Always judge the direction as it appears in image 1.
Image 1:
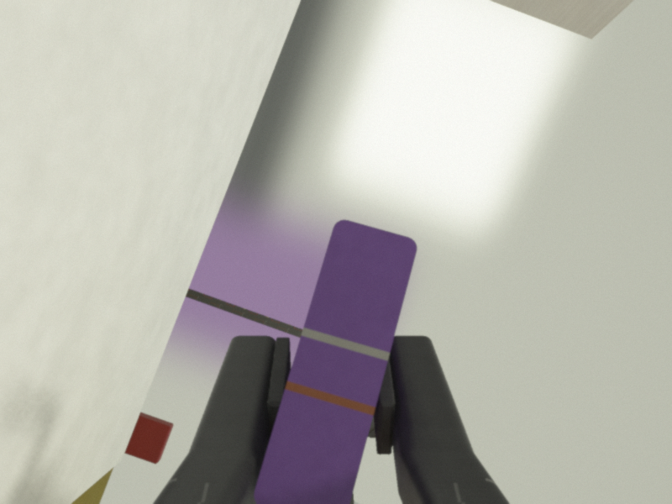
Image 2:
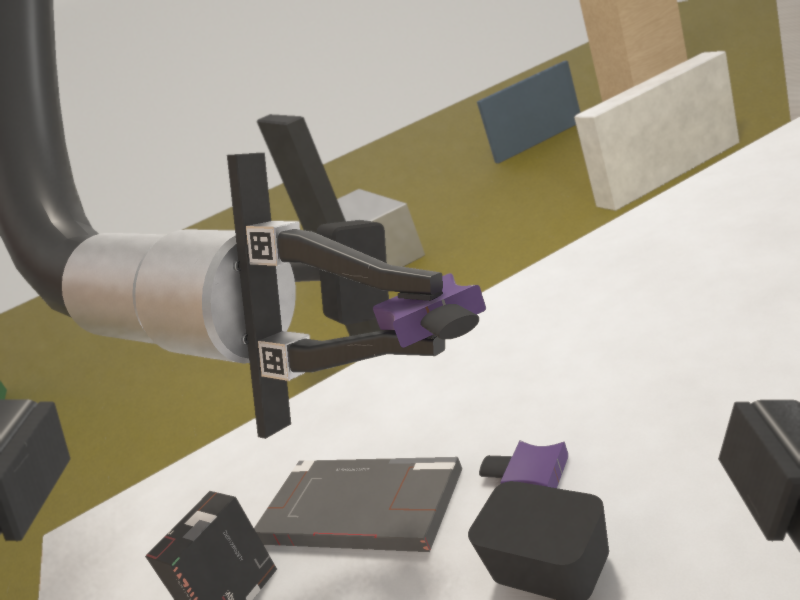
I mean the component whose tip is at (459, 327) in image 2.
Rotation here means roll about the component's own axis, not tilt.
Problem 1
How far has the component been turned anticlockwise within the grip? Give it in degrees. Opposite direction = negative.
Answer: -16

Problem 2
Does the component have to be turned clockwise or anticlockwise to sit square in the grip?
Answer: Anticlockwise
